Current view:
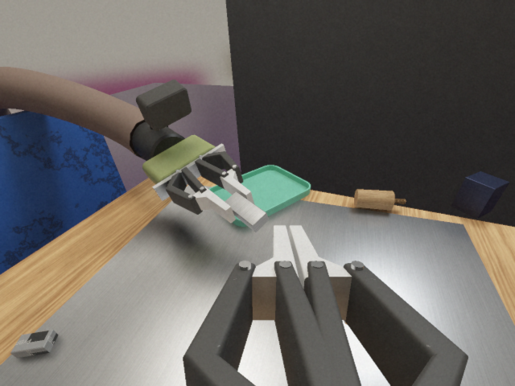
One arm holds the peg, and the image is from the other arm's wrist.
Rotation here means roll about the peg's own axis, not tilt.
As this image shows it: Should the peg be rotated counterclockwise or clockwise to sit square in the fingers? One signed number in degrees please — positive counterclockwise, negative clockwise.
-6.4
